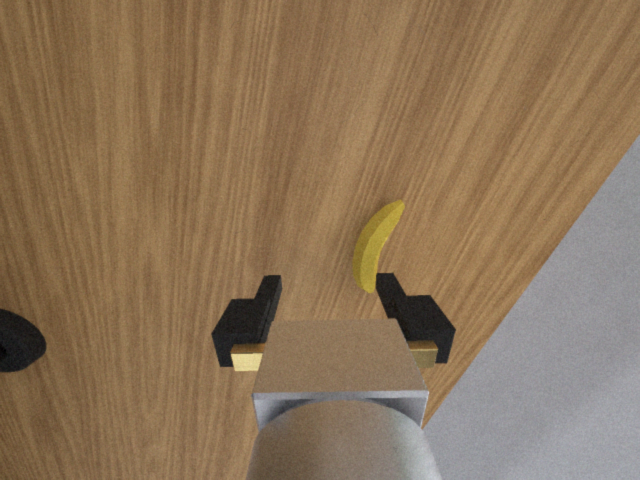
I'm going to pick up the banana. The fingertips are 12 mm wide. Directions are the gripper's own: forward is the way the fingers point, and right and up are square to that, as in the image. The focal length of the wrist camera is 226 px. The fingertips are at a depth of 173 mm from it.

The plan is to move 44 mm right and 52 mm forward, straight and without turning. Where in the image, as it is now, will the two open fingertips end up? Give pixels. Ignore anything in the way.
(334, 251) and (408, 250)

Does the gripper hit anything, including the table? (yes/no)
no
